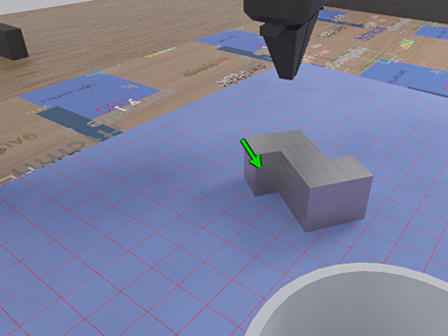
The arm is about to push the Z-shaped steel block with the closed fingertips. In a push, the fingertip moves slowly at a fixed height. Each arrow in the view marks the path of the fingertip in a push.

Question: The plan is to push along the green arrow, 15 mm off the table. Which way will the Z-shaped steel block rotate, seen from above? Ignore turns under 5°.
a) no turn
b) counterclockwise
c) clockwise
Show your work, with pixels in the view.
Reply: The push goes from (242, 140) to (259, 165).
In the view, it goes mostly down.
The center of mass is at (302, 176).
The push's line passes left of the center of mass.
Pushing down, left of the center of mass, turns it counterclockwise.
Answer: b
